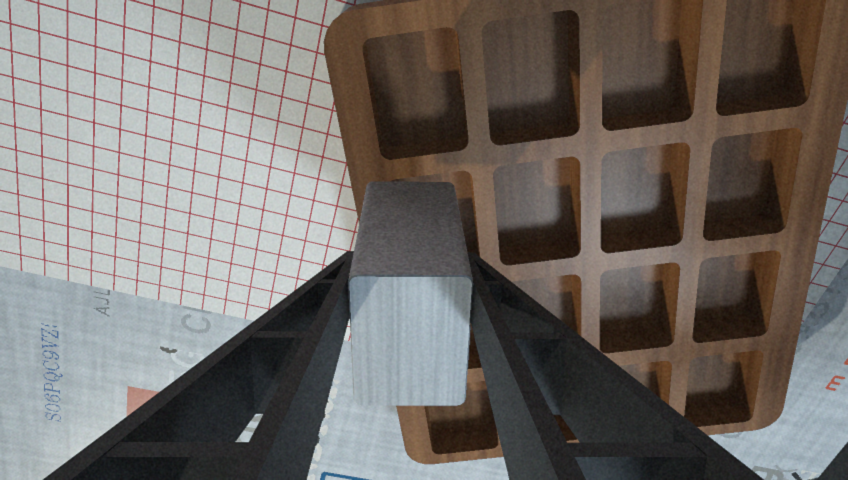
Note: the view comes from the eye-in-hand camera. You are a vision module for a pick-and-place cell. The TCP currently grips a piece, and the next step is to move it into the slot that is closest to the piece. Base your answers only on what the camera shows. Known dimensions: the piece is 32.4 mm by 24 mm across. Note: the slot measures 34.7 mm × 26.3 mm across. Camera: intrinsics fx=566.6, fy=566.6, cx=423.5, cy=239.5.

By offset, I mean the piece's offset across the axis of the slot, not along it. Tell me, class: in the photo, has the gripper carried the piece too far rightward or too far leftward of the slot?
It has carried it too far leftward.

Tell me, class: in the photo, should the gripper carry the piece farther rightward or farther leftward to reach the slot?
It should carry it farther rightward.

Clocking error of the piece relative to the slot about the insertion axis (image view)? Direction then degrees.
CW 9 deg

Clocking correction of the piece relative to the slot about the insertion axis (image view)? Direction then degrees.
CCW 9 deg

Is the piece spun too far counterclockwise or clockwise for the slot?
Clockwise

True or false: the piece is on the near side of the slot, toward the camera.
True
